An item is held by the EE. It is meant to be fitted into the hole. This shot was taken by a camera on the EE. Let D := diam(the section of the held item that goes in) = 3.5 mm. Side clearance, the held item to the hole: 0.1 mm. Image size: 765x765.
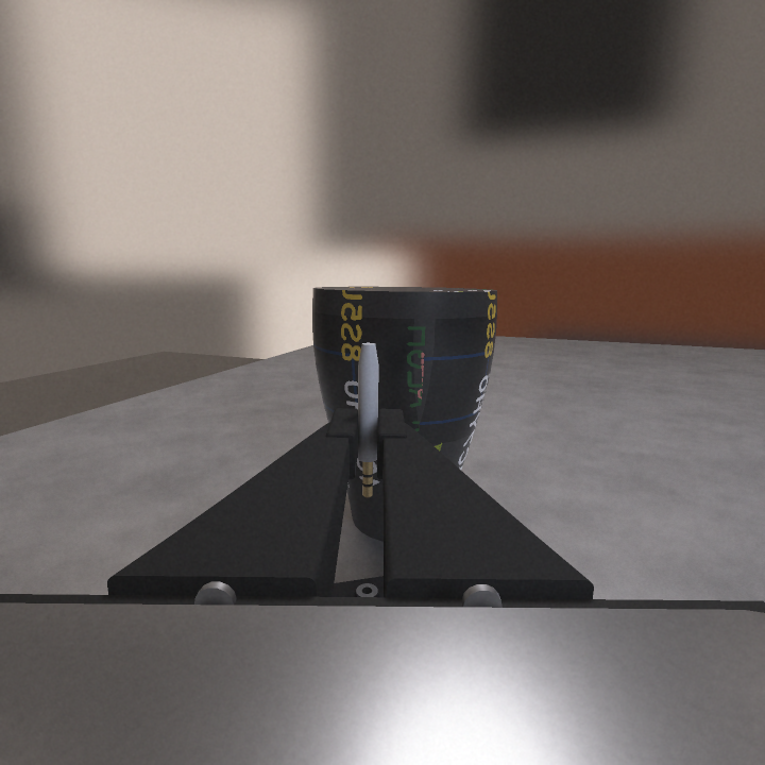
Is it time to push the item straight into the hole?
Yes. It's lined up and straight, so slide it straight in.
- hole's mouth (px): (367, 590)
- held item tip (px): (367, 496)
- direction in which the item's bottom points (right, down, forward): [-0.01, 0.97, 0.23]
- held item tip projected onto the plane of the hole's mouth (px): (367, 590)
